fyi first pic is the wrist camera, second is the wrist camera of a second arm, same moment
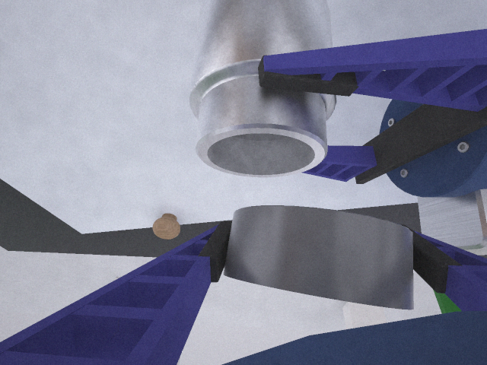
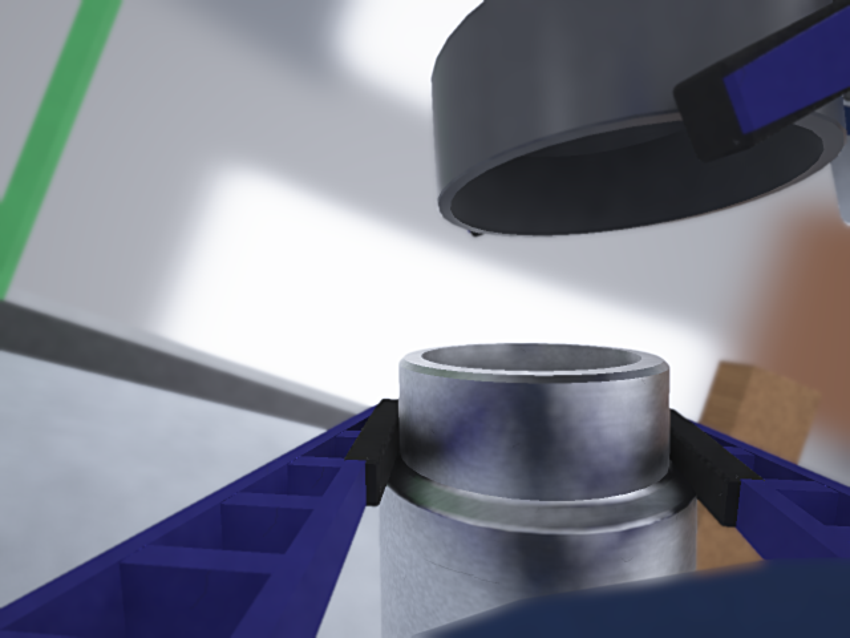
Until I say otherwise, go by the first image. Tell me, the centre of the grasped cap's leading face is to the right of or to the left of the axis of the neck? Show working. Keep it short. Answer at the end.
Leading end at [315, 226], neck at [260, 158]
Gap along the axis ≈ 29.2 mm
Pushed straight on, it lands at [312, 151]
Its miss has a component of 52.3 px right
Scale that way ≈ 2.47 px/mm
Offset = 52.3 / 2.47 = 21.2 mm
=> right
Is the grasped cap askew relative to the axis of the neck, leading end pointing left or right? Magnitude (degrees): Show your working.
Leading end at [315, 226]
20 mm back along its center line: [310, 283]
If it were straight, that would be at [317, 284]
The difference has a component of 7.2 px left
At about 3.0 px/mm, that's 7.2 / 3.0 = 2.4 mm
Its back end leans asin(2.4 / 20) = 7° that way, so its leading end points right
=> 7° right
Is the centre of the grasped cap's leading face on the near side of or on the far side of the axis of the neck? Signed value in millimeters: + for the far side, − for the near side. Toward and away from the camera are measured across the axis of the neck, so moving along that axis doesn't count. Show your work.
The first image: leading end at [315, 226], neck at [260, 158]
The second image: leading end at [612, 196], neck at [526, 354]
Let g be the gap along the axis, d the offset away from the first image's camera, and s the offset to the right in the first image
s ≈ 21.2 mm
In the first image it looks 24.3 mm out along the axis: 0.92 g + 0.38 d - 0.04 s = 24.3
In the second image it looks 14.6 mm across the axis (right is positive): -0.88 d + 0.48 s = 14.6
Solving: g = 29.4 mm, d = -5.0 mm
=> -5.0
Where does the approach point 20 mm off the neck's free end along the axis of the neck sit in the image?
[259, 204]
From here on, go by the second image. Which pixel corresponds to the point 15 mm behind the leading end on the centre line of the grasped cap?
[606, 111]
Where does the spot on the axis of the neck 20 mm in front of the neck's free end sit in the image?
[525, 259]
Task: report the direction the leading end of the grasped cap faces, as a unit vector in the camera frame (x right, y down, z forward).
[0.05, 1.00, -0.06]
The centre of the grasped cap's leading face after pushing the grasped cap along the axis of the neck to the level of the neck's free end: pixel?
[612, 366]
